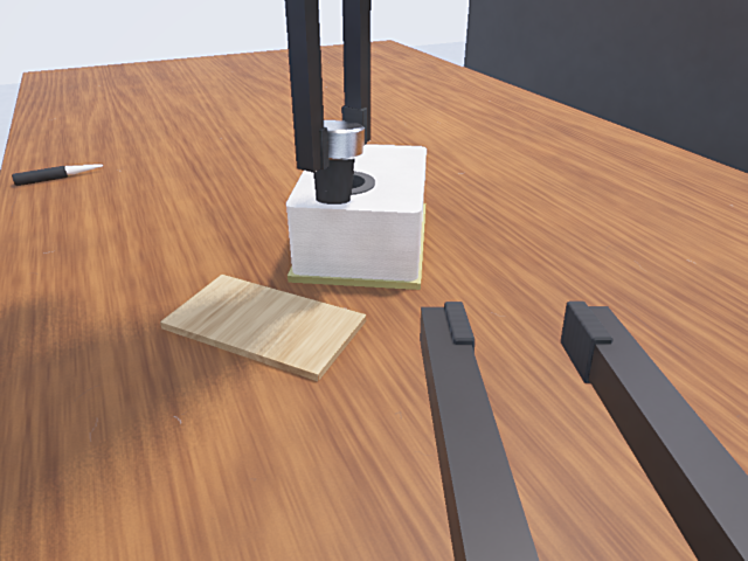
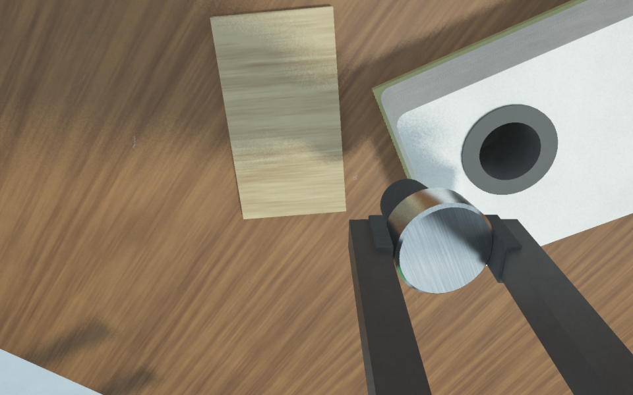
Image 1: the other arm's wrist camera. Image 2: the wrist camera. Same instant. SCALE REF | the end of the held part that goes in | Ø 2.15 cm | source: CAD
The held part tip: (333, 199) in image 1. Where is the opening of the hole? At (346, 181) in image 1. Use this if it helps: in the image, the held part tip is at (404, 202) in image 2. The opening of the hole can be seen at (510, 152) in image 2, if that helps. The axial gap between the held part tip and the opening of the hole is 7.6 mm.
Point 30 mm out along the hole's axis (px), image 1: (344, 131)
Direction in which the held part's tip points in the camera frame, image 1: [-0.04, 0.91, 0.41]
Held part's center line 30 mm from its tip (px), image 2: (436, 240)
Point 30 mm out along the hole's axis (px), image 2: (547, 184)
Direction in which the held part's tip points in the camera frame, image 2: [-0.15, -0.37, 0.92]
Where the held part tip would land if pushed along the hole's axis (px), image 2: (400, 193)
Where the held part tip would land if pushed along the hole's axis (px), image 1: (333, 212)

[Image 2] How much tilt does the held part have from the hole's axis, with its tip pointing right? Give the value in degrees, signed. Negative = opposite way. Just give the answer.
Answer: -8

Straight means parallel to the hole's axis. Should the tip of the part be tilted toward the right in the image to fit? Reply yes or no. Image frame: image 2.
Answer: yes

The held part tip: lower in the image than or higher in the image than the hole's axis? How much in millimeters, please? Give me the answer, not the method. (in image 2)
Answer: Lower, 16.5 mm

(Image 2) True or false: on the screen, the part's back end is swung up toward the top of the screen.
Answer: True

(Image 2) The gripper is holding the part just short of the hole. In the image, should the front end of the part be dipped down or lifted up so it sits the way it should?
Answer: up

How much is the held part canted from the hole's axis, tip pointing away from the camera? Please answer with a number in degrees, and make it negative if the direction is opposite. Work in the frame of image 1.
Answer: -8

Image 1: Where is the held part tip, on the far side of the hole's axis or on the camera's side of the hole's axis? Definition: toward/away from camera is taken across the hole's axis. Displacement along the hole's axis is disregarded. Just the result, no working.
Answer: Camera's side

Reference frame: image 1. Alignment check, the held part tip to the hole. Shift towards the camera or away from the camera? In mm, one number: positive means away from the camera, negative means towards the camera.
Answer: 41.1
